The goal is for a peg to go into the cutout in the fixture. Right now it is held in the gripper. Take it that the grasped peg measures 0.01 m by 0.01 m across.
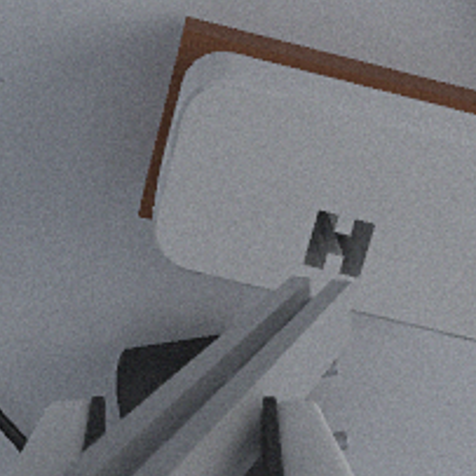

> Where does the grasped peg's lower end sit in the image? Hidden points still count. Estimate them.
(321, 308)

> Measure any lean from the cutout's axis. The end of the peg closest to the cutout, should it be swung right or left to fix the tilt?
It should be swung left.

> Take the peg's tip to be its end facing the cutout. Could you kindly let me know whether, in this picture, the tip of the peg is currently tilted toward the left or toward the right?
The tip is tilted toward the right.

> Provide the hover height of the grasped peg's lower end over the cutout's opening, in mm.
22.9

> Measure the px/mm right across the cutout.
5.6

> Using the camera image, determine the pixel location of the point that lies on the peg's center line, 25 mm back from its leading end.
(280, 350)

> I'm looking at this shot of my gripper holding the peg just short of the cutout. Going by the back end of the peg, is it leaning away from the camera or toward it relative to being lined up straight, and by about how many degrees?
Toward the camera, 10.9°

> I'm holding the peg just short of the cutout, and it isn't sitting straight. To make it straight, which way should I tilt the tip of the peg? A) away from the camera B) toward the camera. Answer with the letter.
B

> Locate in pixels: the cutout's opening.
(339, 244)

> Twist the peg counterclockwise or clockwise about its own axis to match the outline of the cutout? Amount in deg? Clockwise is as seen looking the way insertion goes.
14.3 degrees clockwise

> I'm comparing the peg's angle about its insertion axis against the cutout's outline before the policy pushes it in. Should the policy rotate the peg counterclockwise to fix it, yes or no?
No.

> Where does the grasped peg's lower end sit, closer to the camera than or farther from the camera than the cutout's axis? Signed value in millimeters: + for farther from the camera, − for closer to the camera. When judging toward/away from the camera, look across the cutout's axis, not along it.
2.0

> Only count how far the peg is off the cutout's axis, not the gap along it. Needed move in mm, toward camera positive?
2.0 mm

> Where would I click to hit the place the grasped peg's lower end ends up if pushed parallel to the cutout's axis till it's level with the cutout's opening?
(309, 265)

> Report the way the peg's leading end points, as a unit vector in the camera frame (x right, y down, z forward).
[0.32, -0.18, 0.93]
